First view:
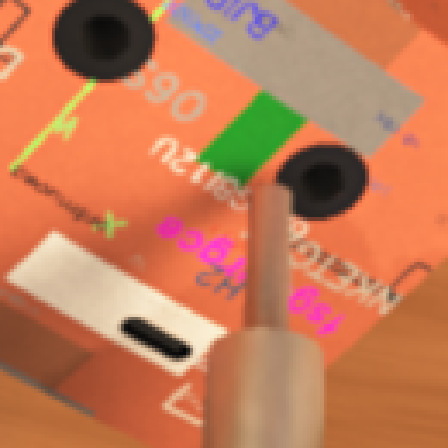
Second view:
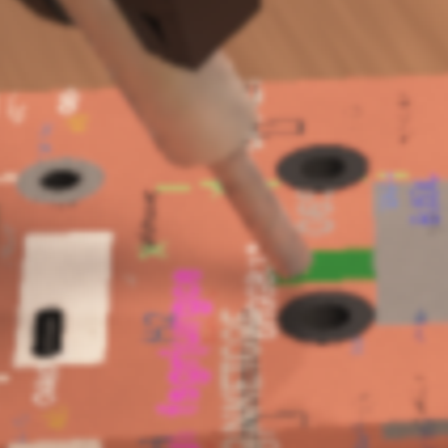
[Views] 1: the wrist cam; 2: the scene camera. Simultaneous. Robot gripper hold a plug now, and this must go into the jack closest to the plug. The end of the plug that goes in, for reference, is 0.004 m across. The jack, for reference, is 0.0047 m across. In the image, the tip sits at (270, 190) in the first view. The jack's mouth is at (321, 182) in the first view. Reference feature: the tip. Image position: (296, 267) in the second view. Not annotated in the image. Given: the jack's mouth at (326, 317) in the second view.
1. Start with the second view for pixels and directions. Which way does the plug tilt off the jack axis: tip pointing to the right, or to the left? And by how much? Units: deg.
right, 21°

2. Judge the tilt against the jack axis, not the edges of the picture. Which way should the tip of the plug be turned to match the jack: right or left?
Left

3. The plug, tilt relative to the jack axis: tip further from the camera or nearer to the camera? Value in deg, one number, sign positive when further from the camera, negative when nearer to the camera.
5

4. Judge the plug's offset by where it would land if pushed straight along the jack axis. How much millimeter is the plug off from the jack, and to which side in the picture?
2.3 mm to the left

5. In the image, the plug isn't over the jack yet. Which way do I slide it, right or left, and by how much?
Right, 2.3 mm

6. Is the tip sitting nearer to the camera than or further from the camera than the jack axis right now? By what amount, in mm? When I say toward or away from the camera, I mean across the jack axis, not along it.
further, 5.0 mm
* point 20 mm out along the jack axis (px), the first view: (365, 308)
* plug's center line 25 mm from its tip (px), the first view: (263, 425)
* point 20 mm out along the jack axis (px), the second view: (309, 137)
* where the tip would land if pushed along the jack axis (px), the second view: (298, 290)
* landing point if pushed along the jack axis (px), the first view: (266, 175)

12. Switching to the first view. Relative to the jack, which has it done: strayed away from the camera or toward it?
toward
